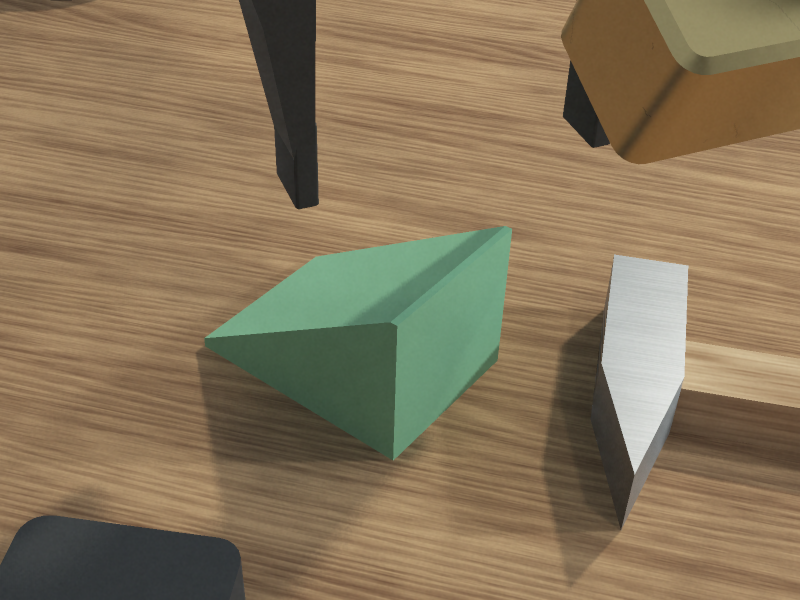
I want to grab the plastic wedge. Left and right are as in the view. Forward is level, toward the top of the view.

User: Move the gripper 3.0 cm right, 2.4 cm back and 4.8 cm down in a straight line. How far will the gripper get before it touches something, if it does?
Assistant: About 2.8 cm
